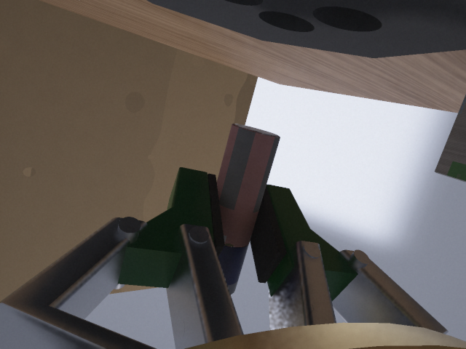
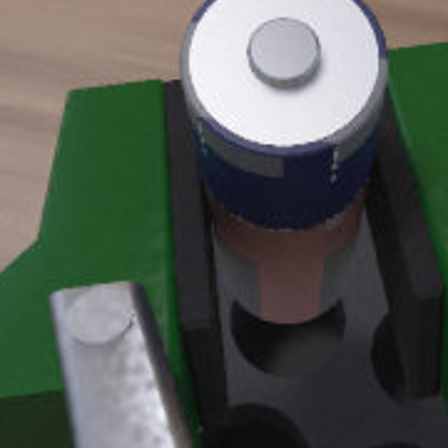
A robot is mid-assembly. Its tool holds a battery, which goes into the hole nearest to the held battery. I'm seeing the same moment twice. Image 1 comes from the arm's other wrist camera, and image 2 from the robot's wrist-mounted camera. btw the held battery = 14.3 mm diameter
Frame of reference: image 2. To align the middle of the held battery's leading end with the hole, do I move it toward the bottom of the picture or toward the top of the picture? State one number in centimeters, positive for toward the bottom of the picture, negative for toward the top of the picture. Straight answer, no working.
0.0
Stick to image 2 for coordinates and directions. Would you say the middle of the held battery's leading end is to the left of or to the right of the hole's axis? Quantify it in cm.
0.0 cm
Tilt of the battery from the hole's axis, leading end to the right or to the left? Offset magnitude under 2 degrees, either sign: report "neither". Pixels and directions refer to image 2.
neither
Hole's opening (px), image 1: (286, 22)
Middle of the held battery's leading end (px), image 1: (256, 129)
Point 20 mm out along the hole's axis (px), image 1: (265, 97)
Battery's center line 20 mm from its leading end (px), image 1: (238, 195)
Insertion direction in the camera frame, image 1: [0.25, -0.94, -0.21]
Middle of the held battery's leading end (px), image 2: (286, 257)
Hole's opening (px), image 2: (287, 318)
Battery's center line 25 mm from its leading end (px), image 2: (285, 180)
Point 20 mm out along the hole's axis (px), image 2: (287, 279)
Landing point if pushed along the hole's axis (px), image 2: (287, 318)
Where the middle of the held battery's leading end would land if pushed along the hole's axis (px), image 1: (286, 22)
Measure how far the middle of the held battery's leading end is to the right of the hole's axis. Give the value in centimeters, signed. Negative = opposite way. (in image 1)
0.0
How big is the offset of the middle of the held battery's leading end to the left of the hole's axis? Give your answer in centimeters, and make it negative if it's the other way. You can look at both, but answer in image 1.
0.0
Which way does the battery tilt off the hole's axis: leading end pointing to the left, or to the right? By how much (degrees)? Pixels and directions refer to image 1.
0 degrees
